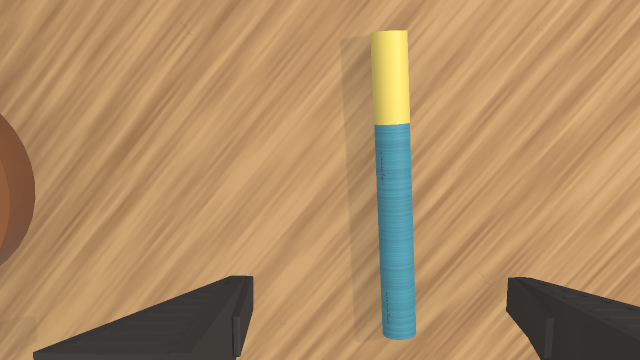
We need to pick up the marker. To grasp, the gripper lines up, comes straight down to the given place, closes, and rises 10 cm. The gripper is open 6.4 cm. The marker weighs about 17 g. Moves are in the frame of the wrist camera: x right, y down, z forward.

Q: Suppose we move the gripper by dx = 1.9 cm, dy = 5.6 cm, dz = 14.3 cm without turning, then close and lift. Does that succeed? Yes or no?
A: No

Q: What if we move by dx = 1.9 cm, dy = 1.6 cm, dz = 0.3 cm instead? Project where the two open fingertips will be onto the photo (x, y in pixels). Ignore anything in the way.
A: (330, 353) and (578, 355)

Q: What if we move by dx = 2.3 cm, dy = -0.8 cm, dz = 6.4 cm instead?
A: (336, 235) and (514, 236)

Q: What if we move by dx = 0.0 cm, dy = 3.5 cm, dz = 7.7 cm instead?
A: (275, 345) and (444, 346)

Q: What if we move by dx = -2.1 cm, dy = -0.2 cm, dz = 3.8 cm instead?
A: (199, 262) and (402, 263)

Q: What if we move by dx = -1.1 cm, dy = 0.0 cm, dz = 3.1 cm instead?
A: (229, 275) and (439, 276)

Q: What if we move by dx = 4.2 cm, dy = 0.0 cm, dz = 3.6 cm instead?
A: (399, 270) and (603, 272)

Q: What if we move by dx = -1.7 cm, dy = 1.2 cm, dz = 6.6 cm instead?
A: (225, 292) and (402, 293)
